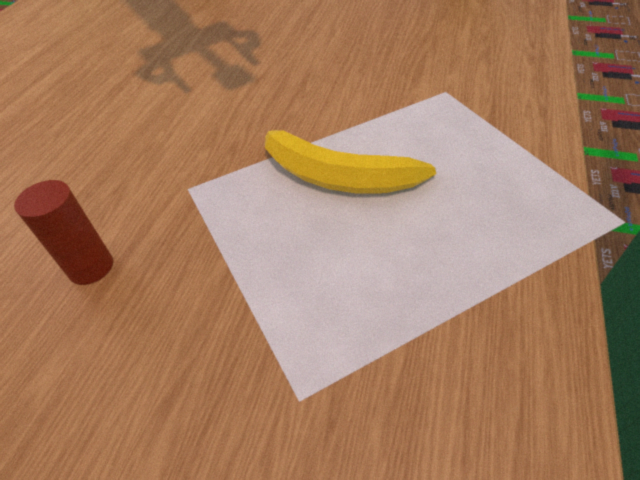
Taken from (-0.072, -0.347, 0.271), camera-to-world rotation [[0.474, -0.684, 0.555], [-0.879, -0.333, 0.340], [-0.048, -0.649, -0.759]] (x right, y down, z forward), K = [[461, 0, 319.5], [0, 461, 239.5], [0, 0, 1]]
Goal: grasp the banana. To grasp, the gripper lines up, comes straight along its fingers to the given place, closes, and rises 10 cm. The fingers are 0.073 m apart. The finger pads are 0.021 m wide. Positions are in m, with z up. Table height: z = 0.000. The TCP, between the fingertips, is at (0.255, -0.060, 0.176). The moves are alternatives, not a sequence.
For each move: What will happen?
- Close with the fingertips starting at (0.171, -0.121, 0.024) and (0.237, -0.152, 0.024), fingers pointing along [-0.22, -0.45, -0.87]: The fingers miss it, and close on air.
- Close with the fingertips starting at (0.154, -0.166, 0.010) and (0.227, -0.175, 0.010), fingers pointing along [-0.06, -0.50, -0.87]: It's held firmly, and lifts cleanly.
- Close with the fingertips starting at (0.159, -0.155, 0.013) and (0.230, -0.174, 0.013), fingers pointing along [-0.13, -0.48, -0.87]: It's held firmly, and lifts cleanly.
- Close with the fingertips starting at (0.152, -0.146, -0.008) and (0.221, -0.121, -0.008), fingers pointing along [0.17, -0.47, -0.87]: A finger hits the table on the way in.
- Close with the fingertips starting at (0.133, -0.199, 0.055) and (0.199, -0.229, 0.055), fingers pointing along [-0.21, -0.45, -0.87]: The fingers miss it, and close on air.
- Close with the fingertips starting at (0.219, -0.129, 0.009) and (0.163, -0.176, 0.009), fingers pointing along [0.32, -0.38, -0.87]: A finger hits the banana on the way in.
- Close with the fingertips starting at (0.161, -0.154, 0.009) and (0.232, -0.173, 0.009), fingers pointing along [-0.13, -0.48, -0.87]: It's held firmly, and lifts cleanly.
